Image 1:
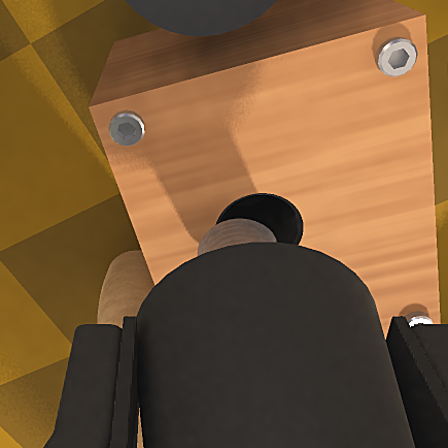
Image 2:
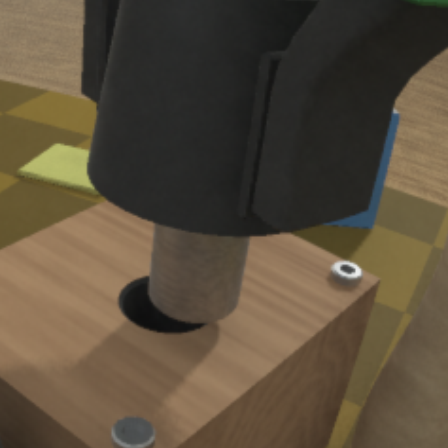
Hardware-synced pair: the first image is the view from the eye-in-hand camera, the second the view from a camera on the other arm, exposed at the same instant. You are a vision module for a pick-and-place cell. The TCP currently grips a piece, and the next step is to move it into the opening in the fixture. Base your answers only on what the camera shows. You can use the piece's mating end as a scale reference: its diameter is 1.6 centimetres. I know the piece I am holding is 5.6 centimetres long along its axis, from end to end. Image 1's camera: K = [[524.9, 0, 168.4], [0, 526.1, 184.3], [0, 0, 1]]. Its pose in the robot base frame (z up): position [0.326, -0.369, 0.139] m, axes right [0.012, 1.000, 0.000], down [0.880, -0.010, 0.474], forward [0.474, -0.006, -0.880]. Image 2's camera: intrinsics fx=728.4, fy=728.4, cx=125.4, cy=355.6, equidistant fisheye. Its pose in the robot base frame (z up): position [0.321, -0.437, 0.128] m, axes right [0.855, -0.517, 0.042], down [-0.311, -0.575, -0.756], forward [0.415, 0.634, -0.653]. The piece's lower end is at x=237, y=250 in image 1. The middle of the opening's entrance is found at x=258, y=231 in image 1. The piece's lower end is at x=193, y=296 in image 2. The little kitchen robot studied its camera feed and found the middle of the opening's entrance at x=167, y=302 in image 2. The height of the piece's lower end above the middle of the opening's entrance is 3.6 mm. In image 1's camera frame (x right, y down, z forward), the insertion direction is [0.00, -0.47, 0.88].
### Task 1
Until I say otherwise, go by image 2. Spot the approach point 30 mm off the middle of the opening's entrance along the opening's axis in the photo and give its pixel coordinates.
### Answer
x=181, y=151
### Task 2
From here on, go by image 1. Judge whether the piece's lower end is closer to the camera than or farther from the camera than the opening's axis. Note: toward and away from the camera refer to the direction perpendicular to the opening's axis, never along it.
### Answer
Farther
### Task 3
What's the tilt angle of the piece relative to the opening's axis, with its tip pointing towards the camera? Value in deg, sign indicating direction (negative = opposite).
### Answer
1
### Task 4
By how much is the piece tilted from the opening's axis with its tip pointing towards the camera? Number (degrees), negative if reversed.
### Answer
1
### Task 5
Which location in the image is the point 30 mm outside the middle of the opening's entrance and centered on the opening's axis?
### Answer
x=288, y=340
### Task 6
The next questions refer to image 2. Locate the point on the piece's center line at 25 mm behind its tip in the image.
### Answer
x=210, y=168
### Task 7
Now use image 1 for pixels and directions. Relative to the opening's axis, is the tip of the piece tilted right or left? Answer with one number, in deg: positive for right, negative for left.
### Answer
0
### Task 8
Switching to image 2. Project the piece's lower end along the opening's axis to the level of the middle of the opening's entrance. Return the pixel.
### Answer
x=191, y=313
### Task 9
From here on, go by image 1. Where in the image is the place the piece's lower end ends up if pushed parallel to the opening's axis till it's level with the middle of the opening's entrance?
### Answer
x=235, y=240
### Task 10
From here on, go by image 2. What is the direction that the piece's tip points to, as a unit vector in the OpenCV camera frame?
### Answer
[-0.06, 0.76, 0.64]
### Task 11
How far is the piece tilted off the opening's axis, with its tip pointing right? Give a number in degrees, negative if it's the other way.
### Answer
-1
